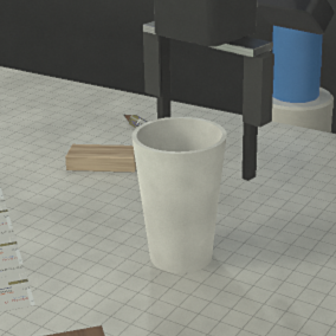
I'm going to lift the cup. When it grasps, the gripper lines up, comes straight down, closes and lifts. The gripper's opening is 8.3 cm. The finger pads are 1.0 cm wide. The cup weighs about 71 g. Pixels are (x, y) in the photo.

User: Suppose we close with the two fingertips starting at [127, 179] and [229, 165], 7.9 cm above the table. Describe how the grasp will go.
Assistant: It's held firmly, and lifts cleanly.
